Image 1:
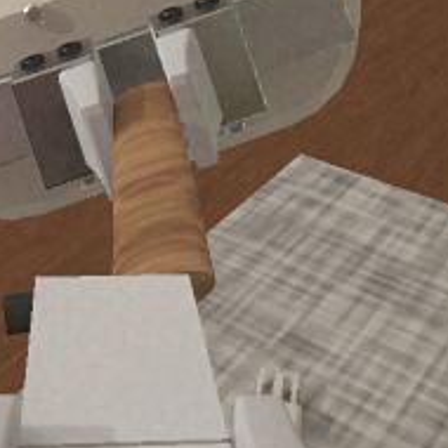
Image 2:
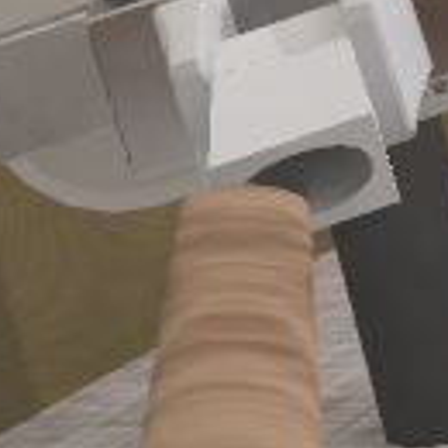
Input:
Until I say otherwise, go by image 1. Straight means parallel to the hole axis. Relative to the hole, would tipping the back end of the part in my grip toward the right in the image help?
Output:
No

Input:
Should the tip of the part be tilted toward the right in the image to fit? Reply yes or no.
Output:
yes

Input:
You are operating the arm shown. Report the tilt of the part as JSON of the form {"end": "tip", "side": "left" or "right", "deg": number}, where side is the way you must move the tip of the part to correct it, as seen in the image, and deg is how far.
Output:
{"end": "tip", "side": "right", "deg": 2}

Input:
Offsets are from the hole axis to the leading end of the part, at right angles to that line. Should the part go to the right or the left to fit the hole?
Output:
It should go to the left.
